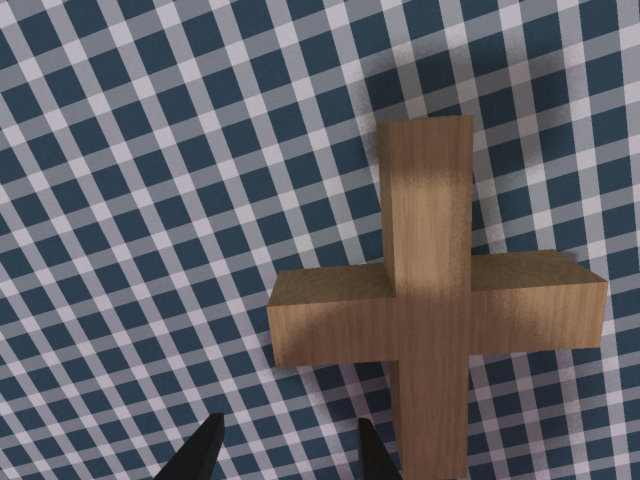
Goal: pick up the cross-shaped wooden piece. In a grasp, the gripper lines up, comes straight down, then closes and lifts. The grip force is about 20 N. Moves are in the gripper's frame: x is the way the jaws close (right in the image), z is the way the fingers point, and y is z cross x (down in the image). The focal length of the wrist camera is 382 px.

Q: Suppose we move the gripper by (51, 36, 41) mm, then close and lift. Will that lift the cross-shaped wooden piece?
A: Yes.

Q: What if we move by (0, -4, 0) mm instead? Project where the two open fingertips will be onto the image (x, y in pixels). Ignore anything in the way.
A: (223, 411) and (358, 415)
